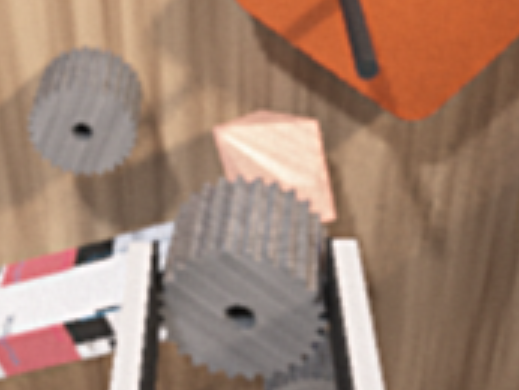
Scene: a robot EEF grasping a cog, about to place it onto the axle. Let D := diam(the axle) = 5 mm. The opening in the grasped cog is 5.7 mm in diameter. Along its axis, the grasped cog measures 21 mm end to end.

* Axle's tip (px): (367, 70)
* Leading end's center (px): (250, 237)
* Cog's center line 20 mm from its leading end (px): (239, 314)
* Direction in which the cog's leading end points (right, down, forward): [0.16, -0.47, 0.87]
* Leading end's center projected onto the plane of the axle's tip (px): (246, 132)
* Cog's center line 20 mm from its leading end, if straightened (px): (253, 317)

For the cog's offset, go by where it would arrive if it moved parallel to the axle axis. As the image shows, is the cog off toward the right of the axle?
No

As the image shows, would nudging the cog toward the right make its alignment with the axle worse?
No

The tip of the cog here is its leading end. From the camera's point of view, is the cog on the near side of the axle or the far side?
The far side.

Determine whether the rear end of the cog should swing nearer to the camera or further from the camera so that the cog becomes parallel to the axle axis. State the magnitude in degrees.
Further, 2 deg
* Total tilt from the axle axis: 7 deg
